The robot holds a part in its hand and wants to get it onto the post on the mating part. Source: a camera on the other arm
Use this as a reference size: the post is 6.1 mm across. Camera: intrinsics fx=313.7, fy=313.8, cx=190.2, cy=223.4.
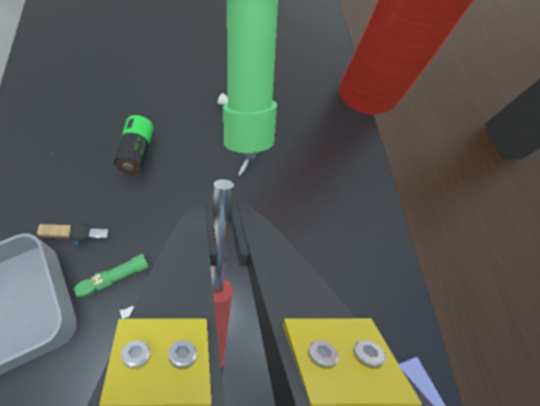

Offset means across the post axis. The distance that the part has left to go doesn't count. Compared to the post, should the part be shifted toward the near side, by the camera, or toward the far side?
Toward the near side, 10.4 mm.

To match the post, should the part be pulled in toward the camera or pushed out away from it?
Pulled in

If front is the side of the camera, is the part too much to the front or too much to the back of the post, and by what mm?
Too much to the back, 10.4 mm.

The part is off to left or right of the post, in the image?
Right

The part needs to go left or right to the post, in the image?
Left

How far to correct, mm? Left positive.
6.5 mm

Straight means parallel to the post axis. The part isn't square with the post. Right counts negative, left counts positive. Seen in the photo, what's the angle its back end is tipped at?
5°

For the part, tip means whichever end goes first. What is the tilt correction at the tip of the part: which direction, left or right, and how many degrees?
Left, 5°
